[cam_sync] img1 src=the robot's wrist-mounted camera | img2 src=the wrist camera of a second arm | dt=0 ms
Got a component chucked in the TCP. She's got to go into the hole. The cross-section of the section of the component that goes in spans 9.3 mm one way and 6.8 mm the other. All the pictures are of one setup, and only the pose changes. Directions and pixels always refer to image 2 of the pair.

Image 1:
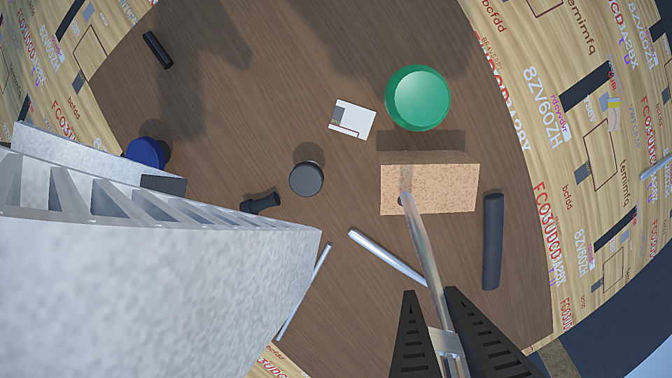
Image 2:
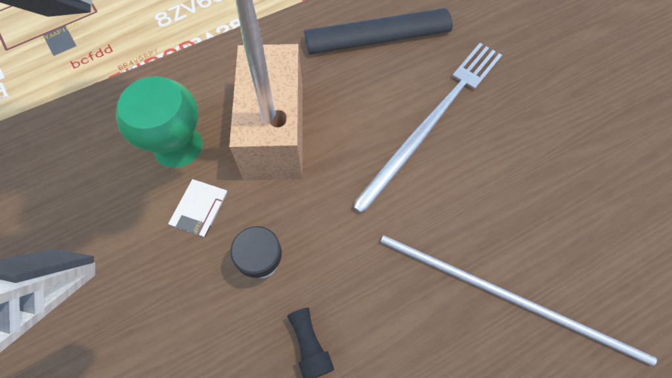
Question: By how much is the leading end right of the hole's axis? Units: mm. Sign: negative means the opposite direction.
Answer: -4.9

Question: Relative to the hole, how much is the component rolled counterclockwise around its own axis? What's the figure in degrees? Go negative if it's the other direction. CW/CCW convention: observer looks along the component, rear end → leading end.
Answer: -25

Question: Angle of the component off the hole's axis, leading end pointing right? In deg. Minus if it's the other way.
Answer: -1
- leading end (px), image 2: [269, 119]
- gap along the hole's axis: 0.2 mm

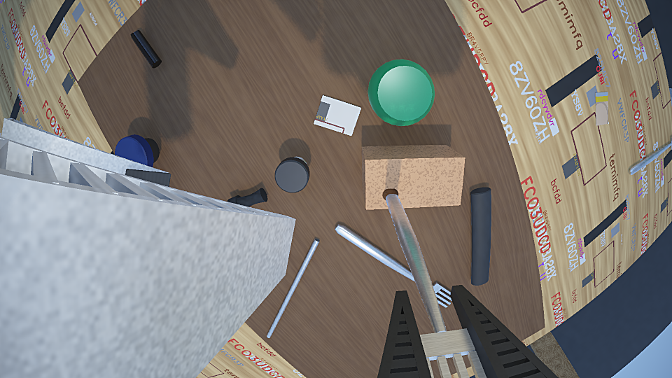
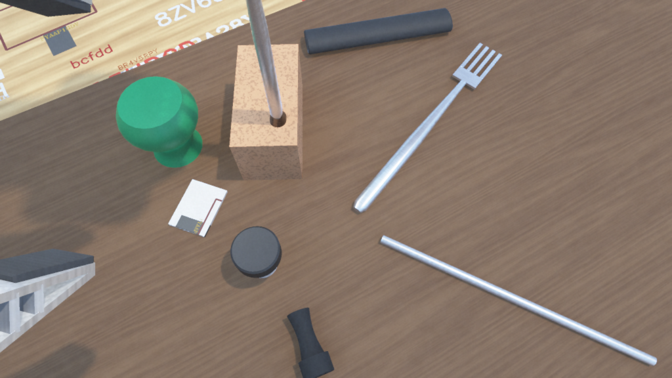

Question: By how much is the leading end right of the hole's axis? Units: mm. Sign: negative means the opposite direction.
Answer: 0.0

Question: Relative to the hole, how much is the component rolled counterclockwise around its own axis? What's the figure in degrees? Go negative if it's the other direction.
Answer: 0

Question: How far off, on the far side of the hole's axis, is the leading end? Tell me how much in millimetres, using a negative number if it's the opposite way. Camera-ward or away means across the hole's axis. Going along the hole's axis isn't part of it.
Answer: 0.0

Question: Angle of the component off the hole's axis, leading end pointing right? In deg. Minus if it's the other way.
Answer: 0
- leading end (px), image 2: [277, 115]
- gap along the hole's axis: 3.5 mm

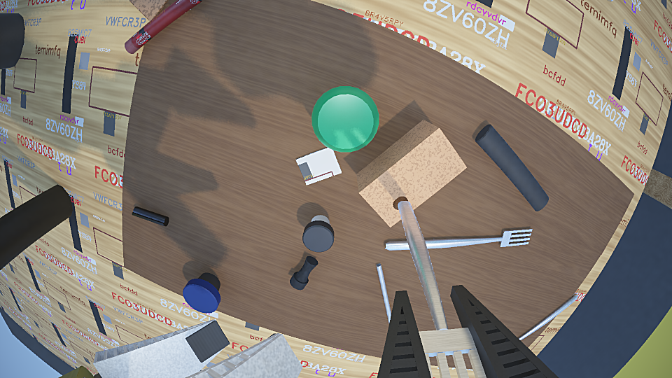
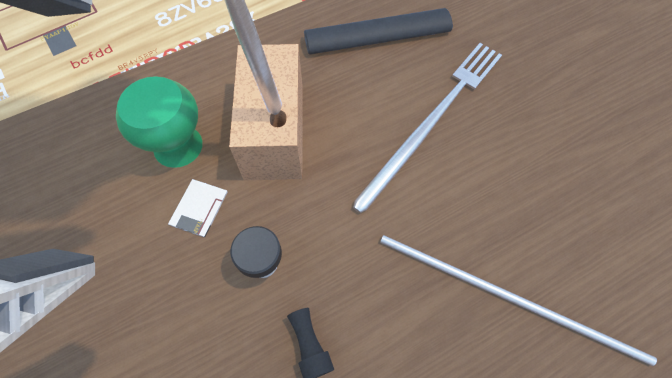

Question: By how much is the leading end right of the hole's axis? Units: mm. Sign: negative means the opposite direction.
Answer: -0.1

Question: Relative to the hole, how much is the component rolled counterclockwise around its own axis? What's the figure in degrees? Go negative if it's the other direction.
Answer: -39

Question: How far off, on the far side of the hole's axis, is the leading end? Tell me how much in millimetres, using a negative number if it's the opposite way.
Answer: 2.2

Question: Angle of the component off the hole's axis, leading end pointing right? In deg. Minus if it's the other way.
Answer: 5
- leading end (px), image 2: [276, 110]
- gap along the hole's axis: 4.6 mm

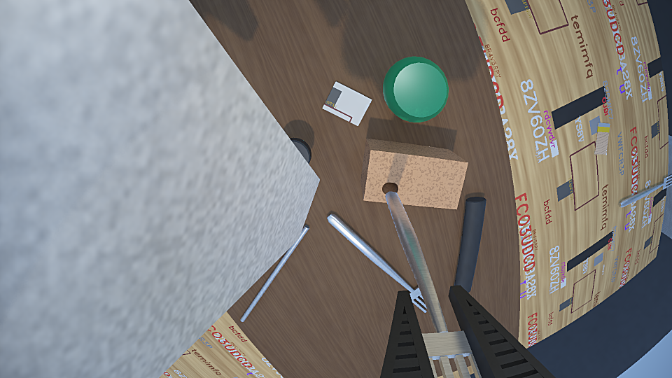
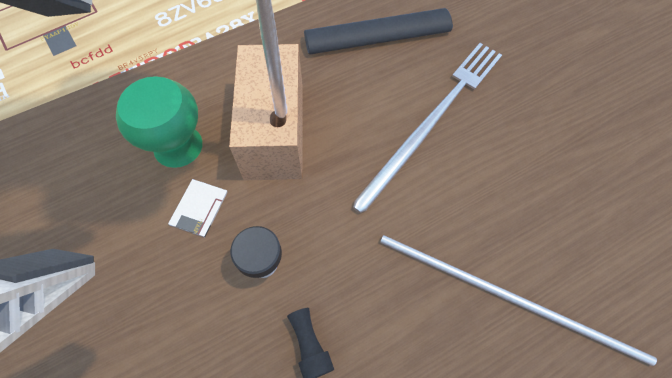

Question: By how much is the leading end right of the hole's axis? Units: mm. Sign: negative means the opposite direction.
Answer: 2.5

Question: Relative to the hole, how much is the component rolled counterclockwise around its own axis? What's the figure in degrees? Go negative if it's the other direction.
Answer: 2

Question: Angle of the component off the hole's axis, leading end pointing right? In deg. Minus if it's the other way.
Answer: -1
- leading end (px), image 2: [281, 114]
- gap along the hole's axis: 4.1 mm

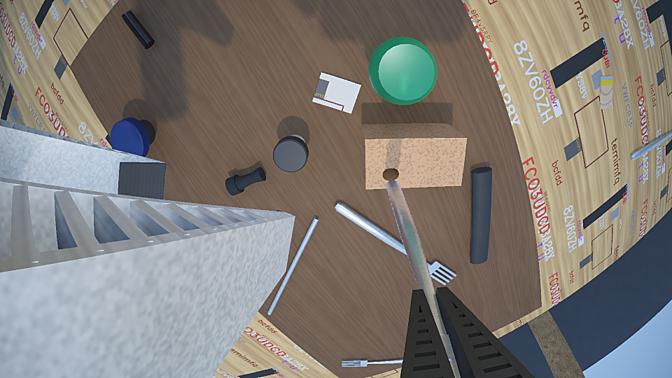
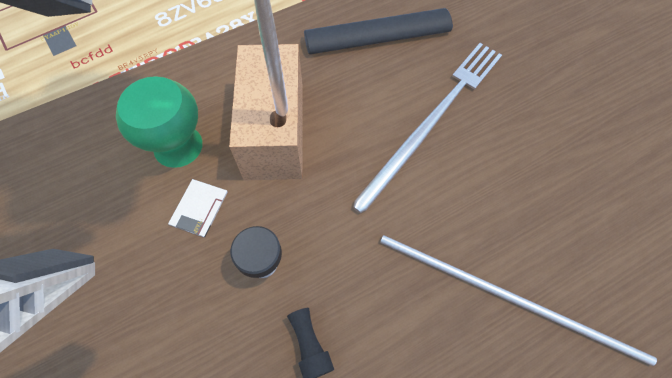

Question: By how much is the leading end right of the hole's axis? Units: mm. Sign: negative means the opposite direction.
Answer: 3.2

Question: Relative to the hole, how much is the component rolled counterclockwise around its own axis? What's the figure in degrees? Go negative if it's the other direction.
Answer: 0

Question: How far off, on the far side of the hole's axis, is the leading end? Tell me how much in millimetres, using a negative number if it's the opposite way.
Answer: -0.9

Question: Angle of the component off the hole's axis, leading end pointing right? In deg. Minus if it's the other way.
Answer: 0
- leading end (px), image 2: [282, 112]
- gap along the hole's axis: 6.5 mm
